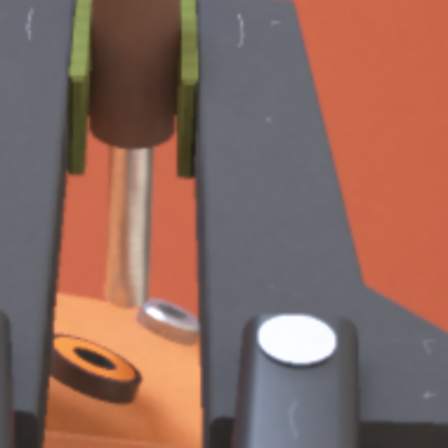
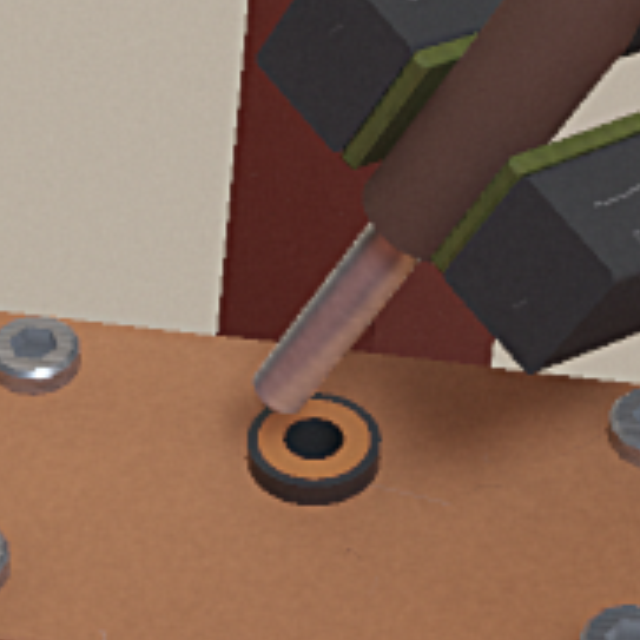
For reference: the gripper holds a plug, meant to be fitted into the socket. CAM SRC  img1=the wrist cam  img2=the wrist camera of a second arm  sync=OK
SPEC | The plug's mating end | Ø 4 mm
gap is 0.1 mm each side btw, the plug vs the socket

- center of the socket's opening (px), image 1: (94, 358)
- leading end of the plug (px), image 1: (127, 300)
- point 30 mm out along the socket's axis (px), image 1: (228, 49)
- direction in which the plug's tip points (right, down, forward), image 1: [-0.03, 0.89, 0.45]
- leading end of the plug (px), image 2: (274, 396)
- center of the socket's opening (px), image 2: (313, 439)
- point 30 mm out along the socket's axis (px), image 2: (319, 87)
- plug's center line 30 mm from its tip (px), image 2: (518, 83)
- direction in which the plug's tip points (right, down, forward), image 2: [-0.43, 0.57, 0.71]
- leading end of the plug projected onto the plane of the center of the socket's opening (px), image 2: (274, 451)
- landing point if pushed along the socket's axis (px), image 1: (104, 353)
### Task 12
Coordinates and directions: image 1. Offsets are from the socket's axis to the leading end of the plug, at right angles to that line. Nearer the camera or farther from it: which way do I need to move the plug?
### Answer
Nearer the camera.
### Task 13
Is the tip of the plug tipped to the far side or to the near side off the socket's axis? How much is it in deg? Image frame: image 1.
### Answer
far side, 23°
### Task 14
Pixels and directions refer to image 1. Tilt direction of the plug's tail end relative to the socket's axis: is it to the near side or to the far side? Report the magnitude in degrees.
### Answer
near side, 23°
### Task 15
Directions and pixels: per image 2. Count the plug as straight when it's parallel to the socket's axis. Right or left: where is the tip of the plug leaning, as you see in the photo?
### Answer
left
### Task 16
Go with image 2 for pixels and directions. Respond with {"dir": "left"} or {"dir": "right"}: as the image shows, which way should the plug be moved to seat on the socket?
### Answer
{"dir": "right"}
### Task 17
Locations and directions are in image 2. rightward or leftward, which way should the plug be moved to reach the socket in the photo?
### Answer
rightward
